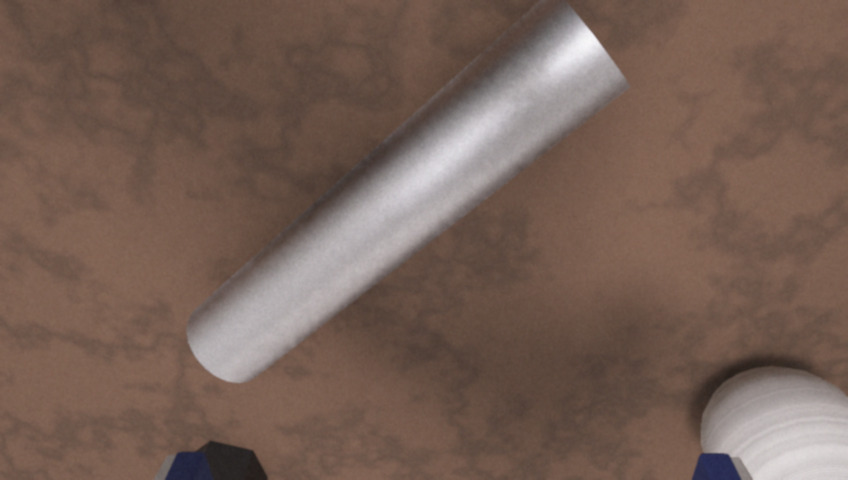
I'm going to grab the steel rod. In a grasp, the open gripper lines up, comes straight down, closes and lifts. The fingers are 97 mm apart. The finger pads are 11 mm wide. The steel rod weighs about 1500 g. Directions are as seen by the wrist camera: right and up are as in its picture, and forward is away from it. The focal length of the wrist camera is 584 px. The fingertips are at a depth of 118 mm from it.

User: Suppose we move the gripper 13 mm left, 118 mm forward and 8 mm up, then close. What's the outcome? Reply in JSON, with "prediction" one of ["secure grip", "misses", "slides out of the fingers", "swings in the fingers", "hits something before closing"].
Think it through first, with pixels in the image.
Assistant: Open fingertips: [285, 337] and [524, 336]
Their height above the table: 19 mm
Way in: a finger hits the steel rod at [252, 356].
Answer: {"prediction": "hits something before closing"}

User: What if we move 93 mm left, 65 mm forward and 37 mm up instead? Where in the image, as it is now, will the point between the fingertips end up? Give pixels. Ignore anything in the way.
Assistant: [142, 272]

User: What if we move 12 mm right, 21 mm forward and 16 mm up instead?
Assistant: [494, 370]

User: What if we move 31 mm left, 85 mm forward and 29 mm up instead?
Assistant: [348, 294]

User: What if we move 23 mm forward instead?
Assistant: [444, 436]

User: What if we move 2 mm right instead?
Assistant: [458, 473]

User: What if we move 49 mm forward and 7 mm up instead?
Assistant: [441, 380]
